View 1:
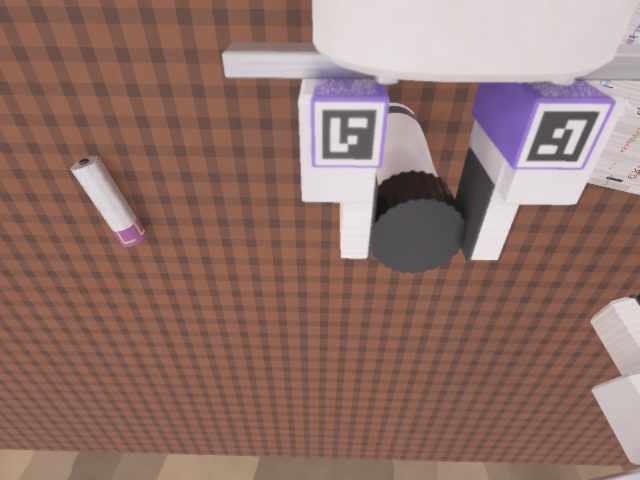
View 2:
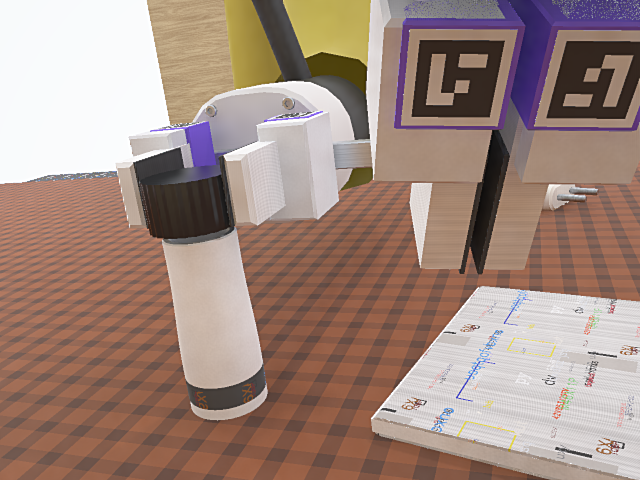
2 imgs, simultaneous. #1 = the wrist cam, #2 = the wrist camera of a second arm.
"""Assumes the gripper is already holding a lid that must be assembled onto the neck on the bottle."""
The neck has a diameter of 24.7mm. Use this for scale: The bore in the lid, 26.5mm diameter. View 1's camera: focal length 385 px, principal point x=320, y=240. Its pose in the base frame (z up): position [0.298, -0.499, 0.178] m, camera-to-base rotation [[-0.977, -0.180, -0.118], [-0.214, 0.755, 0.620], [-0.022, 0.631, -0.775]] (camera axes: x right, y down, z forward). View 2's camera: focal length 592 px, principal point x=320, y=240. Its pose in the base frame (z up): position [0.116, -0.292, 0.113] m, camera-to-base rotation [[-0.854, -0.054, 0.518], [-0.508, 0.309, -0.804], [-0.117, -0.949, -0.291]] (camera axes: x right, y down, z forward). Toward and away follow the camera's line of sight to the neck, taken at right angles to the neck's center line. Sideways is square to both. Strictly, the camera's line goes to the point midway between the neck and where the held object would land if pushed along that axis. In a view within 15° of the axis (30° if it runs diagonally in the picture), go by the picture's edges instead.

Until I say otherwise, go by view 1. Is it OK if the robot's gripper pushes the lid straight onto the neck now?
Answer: Yes. It's lined up and straight, so slide it straight on.
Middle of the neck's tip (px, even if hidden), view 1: x=409, y=204
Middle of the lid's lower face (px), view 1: x=408, y=208
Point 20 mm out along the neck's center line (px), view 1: x=419, y=239
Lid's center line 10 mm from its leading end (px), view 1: x=413, y=225
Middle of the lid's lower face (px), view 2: x=196, y=225
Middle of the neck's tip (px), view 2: x=199, y=233
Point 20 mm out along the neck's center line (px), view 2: x=188, y=174
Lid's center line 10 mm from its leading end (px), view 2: x=190, y=195
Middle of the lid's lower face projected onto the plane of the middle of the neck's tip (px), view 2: x=197, y=233
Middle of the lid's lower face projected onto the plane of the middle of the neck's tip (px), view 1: x=407, y=204
